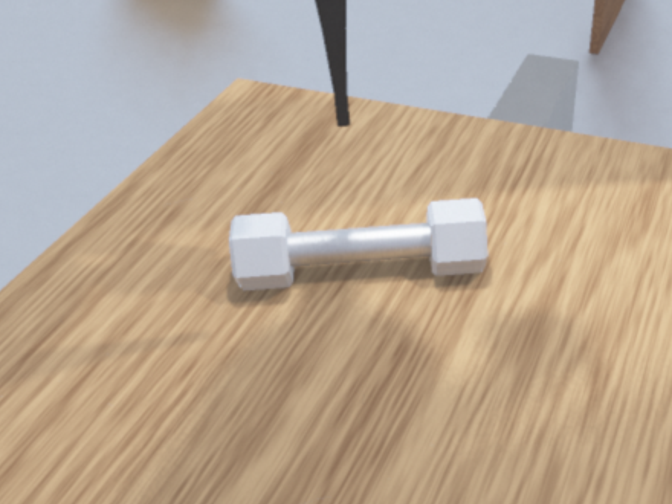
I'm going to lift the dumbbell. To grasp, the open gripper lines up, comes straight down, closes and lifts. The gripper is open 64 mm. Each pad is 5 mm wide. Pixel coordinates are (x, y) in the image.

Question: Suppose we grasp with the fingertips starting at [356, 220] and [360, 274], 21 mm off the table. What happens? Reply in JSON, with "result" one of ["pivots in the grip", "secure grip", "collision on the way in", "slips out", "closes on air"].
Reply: {"result": "secure grip"}
